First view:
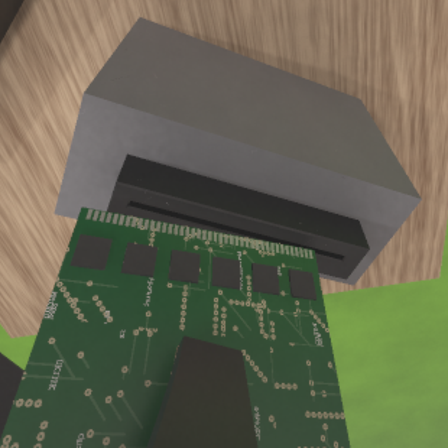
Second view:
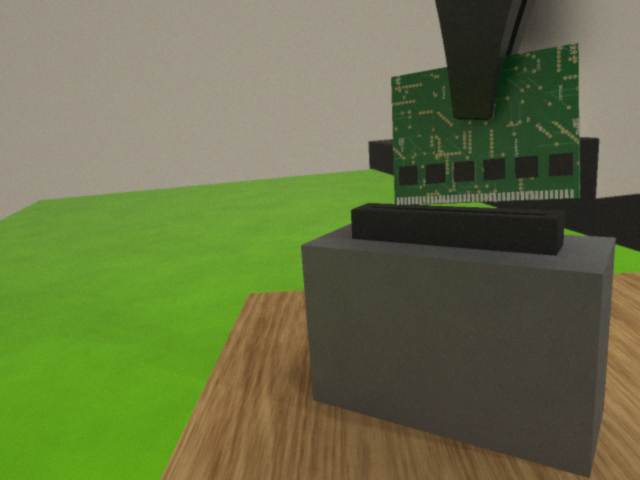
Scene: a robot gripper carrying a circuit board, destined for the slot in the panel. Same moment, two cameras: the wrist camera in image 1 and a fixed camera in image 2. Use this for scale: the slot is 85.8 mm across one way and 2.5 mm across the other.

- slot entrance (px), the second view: [450, 210]
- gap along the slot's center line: 4.8 mm
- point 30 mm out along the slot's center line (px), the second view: [449, 147]
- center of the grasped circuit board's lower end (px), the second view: [478, 202]
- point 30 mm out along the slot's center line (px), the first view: [246, 309]
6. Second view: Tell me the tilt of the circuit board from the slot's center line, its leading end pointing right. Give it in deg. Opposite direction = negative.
+1
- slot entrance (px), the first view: [243, 233]
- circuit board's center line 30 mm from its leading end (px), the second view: [477, 137]
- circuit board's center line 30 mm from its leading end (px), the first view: [203, 322]
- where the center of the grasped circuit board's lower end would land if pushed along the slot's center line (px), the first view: [208, 221]
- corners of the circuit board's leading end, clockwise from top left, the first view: [88, 207], [309, 248], [307, 251], [87, 210]
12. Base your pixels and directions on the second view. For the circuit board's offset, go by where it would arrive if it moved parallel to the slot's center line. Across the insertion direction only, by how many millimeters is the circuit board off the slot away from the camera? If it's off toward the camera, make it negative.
-5.9 mm
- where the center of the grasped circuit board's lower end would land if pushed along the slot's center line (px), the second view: [478, 212]
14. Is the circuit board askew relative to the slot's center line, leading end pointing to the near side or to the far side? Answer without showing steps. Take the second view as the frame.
near side
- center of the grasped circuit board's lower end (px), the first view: [208, 231]
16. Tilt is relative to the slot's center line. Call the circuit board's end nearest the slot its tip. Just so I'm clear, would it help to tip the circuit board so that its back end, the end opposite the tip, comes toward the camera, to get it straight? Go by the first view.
Yes
